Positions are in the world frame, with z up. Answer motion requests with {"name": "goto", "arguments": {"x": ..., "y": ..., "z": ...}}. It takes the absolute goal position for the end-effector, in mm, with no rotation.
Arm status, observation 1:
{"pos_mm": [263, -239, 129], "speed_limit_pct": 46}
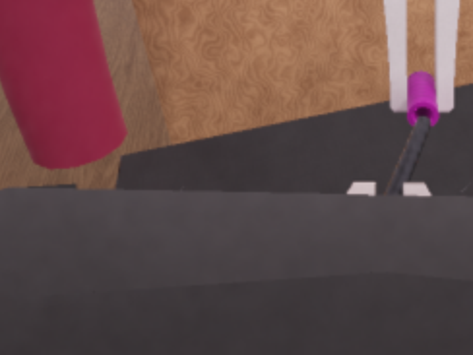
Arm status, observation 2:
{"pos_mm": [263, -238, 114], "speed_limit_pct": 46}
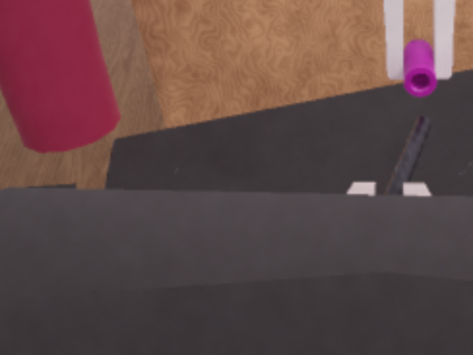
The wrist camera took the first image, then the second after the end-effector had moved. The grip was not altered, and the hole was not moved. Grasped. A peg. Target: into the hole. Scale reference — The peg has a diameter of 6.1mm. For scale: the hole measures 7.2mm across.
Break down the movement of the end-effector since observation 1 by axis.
[0, 1, -15]

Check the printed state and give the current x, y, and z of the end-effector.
[263, -238, 114]

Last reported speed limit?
46%
